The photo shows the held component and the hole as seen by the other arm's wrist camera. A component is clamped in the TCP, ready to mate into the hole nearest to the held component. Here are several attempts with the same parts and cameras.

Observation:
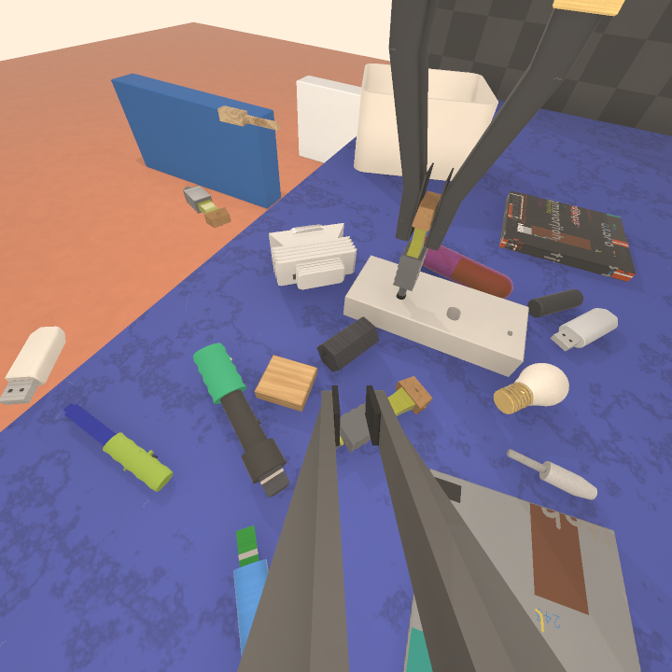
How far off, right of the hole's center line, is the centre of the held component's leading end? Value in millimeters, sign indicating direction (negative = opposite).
0.0

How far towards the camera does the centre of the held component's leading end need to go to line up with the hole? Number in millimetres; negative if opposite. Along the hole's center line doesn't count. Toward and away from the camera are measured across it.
0.0

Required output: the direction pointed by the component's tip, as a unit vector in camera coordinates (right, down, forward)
[-0.05, 0.60, 0.80]

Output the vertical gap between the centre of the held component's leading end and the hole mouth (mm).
2.5 mm

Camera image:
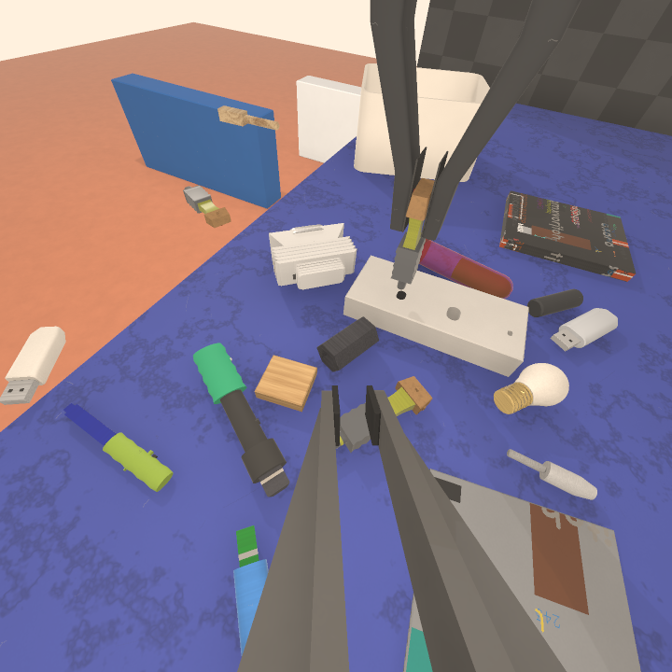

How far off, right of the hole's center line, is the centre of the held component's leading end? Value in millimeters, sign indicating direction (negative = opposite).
-1.6

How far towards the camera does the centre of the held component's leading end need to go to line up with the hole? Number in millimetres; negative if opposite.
-2.8

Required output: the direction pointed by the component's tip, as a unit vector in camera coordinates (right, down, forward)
[0.00, 0.59, 0.81]

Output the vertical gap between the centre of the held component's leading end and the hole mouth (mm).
10.4 mm

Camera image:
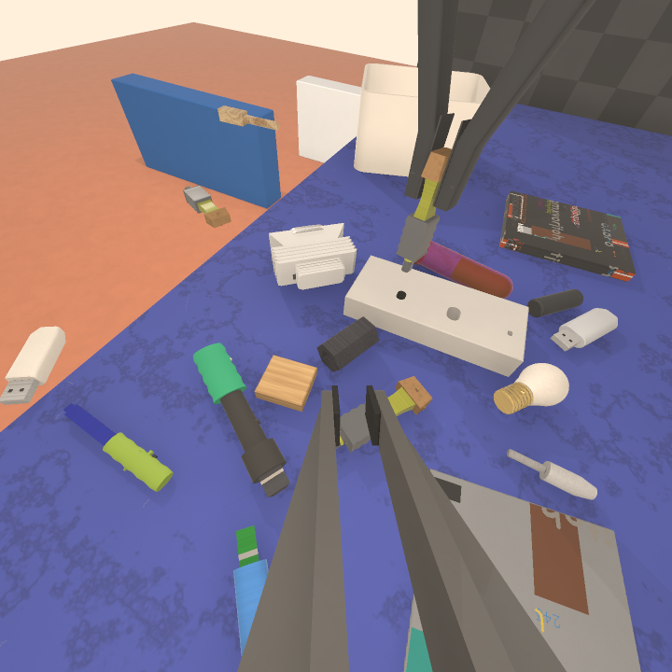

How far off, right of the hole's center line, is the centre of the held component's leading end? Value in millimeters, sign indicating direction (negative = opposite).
-1.7

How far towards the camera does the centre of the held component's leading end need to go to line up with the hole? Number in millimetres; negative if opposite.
-1.3

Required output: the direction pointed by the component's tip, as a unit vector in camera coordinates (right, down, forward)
[-0.13, 0.71, 0.70]

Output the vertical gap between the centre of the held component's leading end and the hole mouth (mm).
22.3 mm

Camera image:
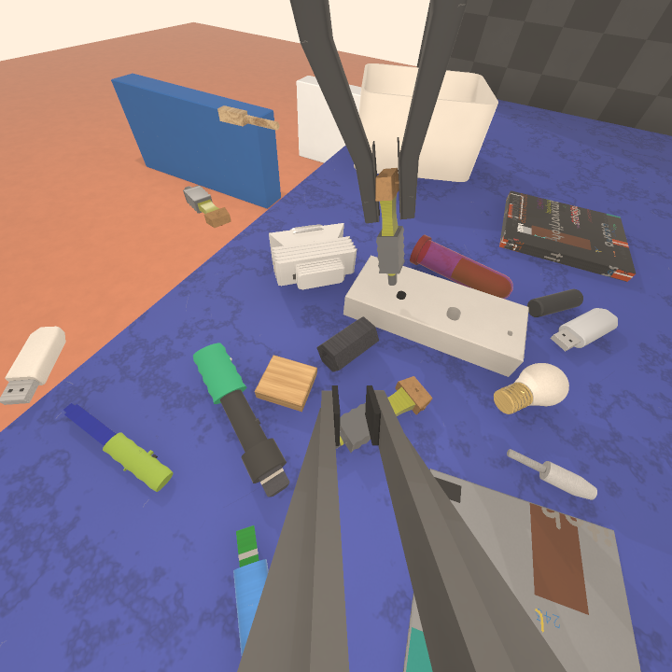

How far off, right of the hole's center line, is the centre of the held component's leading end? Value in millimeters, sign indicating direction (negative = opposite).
-7.3

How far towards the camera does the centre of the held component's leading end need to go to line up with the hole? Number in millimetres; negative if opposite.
-2.9

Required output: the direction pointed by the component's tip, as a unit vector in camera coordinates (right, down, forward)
[0.16, 0.76, 0.63]

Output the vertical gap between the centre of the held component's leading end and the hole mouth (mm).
11.1 mm

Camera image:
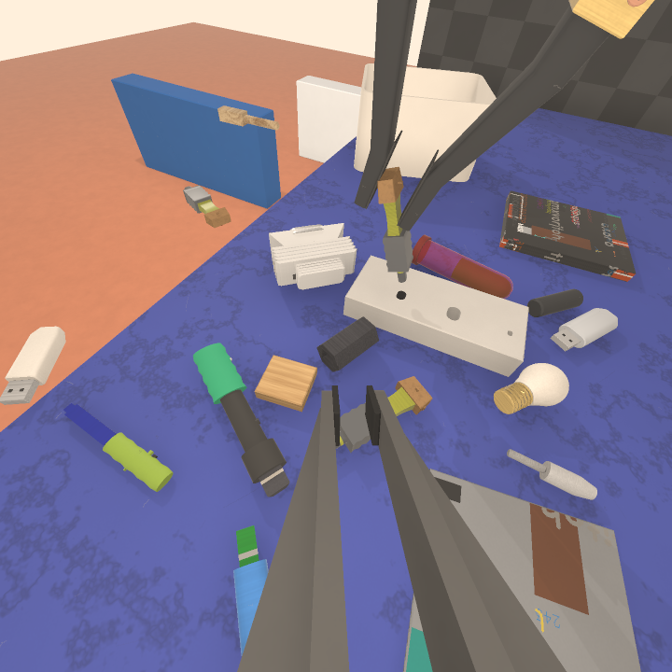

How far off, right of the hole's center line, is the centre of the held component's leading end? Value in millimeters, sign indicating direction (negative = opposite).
-2.1

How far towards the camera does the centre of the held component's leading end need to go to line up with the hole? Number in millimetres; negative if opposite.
1.2

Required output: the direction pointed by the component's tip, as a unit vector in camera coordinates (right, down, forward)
[0.25, 0.71, 0.66]

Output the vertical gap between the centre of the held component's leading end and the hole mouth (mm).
12.2 mm

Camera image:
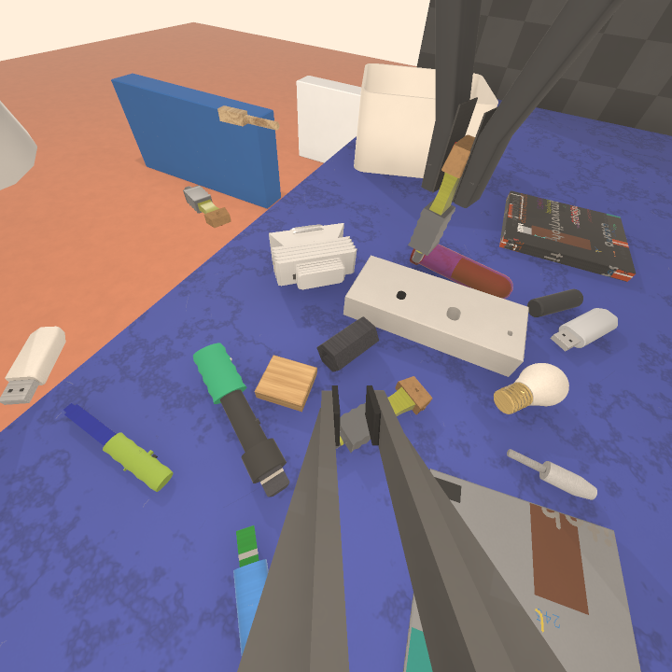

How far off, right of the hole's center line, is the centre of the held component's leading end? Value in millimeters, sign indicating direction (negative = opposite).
2.4

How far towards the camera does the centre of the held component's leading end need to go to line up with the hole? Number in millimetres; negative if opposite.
1.6

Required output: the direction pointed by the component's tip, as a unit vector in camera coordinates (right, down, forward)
[-0.14, 0.59, 0.80]

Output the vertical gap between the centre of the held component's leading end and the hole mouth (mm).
29.2 mm

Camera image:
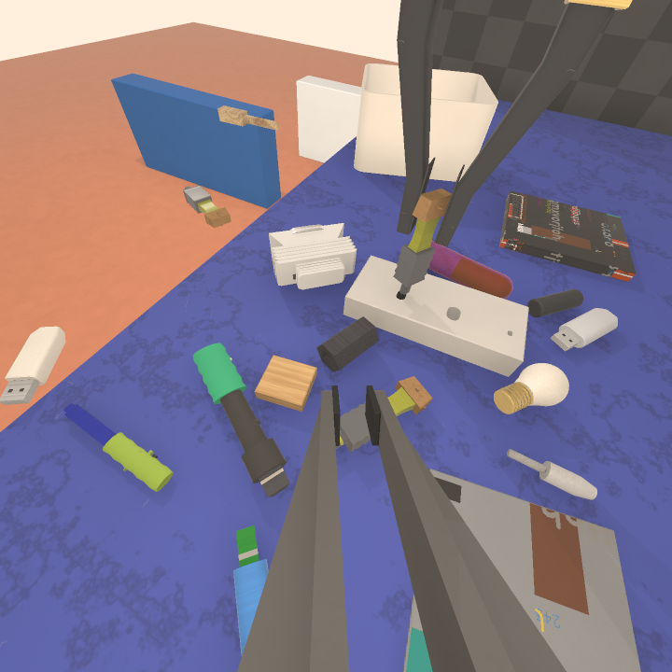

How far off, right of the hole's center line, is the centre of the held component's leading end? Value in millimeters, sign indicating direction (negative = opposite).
1.2

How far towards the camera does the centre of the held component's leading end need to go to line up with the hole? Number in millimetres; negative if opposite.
1.4

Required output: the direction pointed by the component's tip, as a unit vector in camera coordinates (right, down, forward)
[-0.09, 0.66, 0.74]

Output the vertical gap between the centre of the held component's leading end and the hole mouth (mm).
2.8 mm

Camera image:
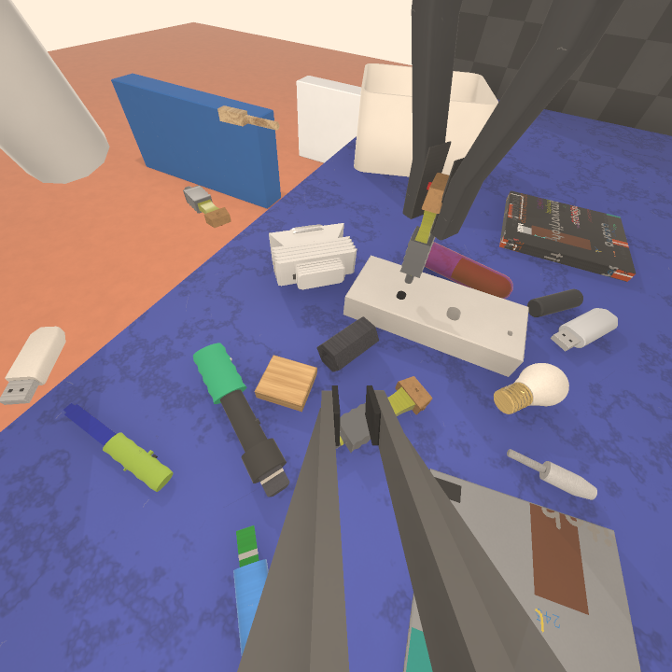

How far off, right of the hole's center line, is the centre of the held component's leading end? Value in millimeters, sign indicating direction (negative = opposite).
1.7

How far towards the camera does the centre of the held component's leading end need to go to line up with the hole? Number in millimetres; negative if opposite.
3.7

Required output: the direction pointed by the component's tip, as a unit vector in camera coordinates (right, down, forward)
[-0.06, 0.59, 0.80]

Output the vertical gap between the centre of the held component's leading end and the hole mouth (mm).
10.8 mm
